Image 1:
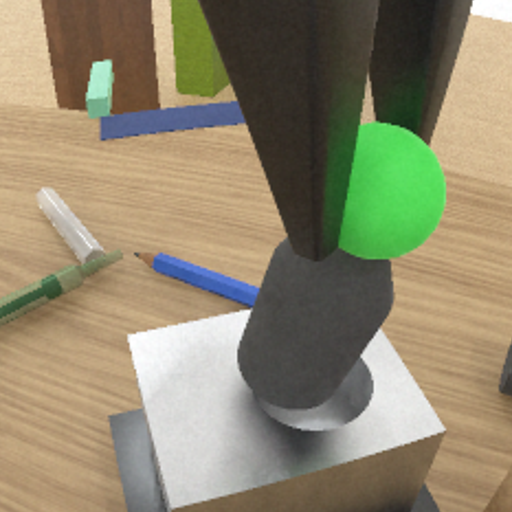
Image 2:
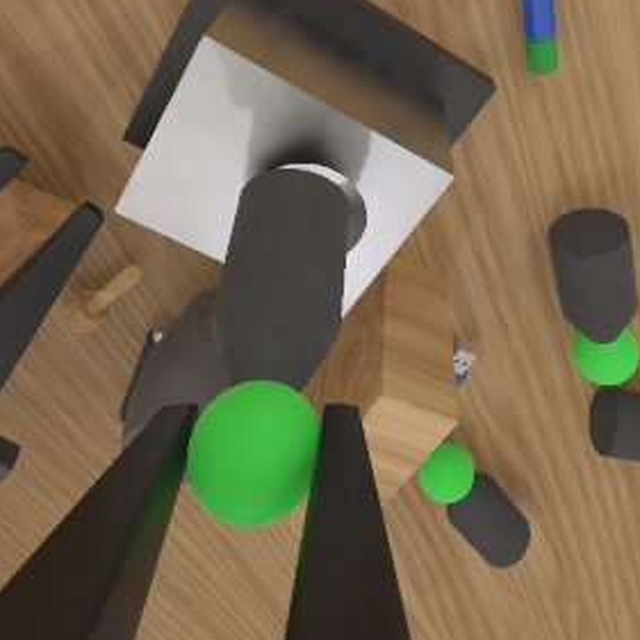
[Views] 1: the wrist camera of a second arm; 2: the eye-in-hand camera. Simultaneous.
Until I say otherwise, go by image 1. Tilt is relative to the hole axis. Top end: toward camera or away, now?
toward

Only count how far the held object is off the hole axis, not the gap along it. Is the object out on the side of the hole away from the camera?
Yes

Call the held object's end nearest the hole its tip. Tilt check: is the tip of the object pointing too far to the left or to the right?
left

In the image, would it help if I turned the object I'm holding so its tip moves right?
Yes

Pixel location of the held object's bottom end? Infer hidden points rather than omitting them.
(289, 362)

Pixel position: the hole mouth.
(312, 380)

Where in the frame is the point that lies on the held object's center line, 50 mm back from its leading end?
(361, 222)

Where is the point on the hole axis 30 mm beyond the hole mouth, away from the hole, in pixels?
(323, 288)

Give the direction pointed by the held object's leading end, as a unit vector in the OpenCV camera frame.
[-0.18, 0.56, 0.81]

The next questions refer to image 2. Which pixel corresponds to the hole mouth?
(306, 216)

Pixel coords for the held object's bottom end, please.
(295, 204)

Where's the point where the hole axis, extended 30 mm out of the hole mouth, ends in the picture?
(288, 296)

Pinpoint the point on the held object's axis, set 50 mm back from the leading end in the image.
(263, 406)

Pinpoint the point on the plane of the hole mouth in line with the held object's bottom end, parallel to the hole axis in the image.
(297, 195)

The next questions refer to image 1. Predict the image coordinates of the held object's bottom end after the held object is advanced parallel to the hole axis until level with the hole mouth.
(288, 372)

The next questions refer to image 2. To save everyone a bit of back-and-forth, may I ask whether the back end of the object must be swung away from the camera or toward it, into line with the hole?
Toward

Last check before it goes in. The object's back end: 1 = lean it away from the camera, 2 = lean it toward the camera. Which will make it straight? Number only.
2
